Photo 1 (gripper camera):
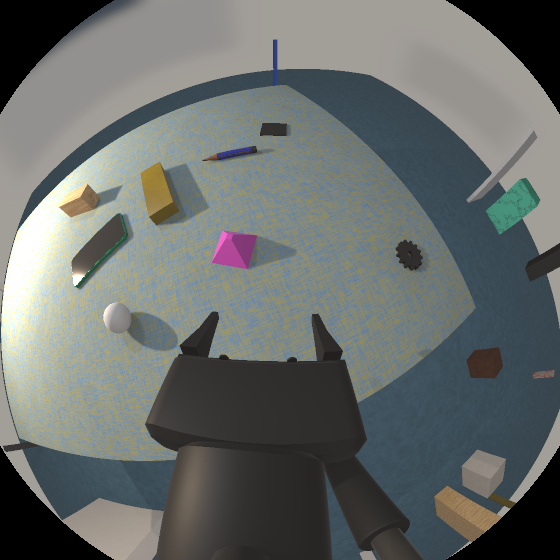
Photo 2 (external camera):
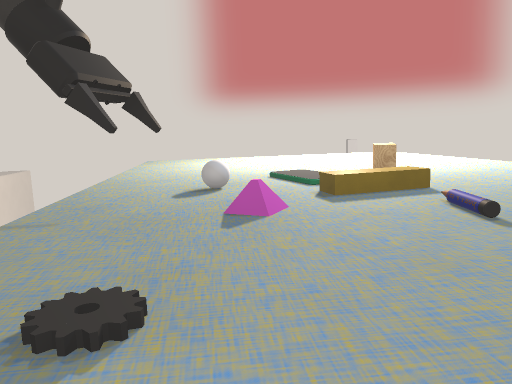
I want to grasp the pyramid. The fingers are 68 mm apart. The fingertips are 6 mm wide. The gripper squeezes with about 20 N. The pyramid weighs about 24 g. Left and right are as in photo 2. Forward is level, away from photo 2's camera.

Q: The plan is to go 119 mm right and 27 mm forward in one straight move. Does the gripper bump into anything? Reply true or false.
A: false
